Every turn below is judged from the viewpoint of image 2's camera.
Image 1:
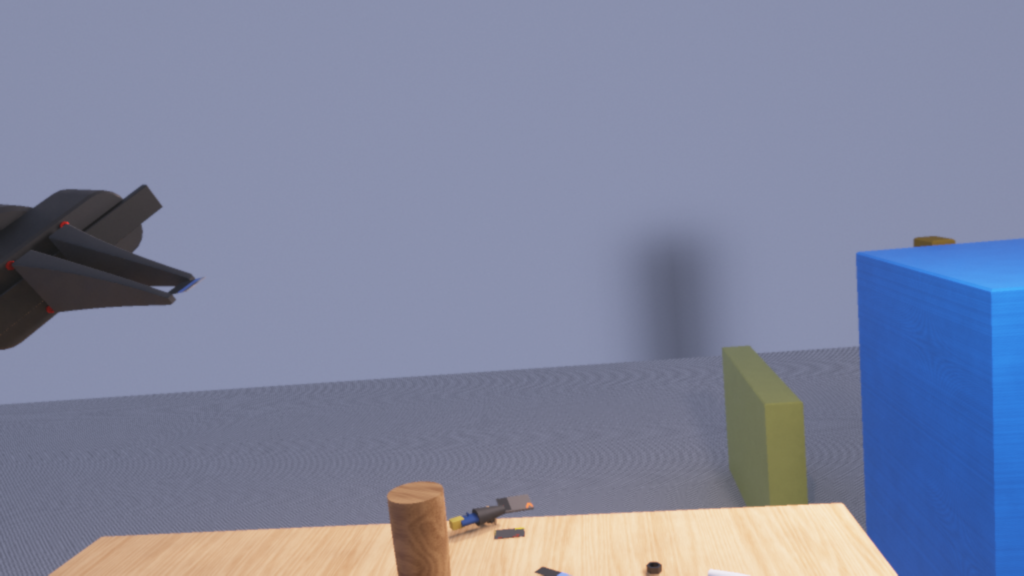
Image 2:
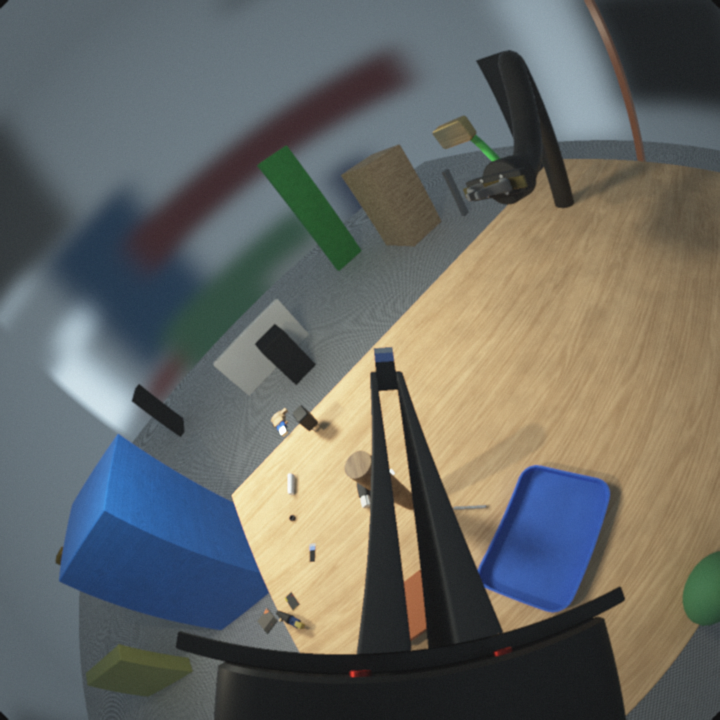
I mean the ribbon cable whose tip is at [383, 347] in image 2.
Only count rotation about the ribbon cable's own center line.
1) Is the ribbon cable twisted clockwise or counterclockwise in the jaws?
counterclockwise
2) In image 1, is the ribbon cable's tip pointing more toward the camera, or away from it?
toward
